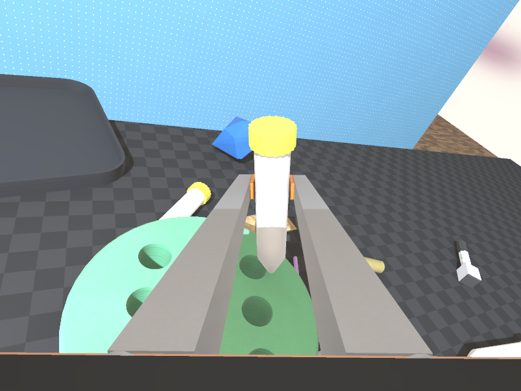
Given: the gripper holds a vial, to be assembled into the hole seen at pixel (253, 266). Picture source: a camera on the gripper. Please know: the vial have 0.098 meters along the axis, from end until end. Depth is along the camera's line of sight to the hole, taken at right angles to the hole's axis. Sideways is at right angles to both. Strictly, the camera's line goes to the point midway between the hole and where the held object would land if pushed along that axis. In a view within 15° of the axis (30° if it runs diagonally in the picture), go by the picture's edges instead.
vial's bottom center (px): [271, 270]
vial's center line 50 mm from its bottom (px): [271, 209]
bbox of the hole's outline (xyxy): [239, 254, 266, 279]
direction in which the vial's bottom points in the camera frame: [-0.01, 0.80, 0.60]
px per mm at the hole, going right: 1.6
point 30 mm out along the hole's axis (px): [269, 234]
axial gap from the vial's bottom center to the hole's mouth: 2.0 mm
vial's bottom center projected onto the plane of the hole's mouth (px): [270, 272]

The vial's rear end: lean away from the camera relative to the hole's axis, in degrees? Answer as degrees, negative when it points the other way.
-7

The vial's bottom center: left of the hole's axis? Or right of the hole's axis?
right

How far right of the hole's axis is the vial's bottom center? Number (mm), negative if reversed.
10.8

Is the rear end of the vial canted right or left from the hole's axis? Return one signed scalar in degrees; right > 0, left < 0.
-18

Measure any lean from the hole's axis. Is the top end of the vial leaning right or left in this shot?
Left.
